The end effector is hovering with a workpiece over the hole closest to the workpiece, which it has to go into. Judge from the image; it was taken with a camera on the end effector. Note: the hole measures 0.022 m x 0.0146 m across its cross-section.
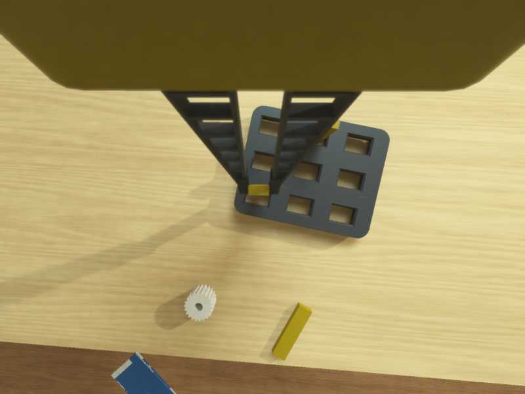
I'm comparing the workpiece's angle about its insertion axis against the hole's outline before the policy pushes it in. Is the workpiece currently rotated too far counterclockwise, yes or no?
Yes.
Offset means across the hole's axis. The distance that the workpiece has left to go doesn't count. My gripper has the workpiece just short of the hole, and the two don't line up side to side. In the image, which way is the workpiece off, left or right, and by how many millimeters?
Right, 2.0 mm
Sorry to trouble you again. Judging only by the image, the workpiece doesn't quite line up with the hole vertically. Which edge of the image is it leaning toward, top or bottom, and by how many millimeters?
Top, 8.4 mm
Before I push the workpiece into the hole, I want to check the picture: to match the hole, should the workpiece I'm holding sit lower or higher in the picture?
lower
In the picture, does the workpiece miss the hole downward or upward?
It misses upward in the picture.
